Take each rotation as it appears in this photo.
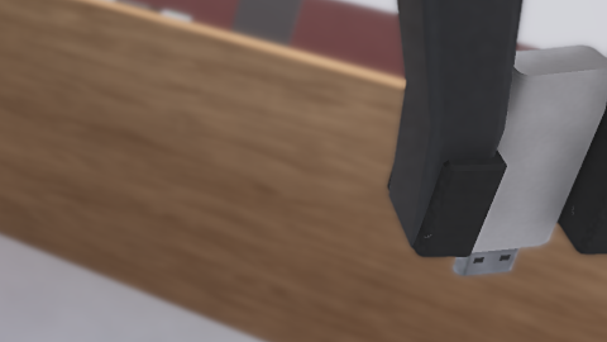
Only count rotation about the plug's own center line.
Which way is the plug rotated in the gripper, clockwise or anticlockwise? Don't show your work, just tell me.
Anticlockwise
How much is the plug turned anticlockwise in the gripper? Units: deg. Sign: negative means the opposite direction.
5
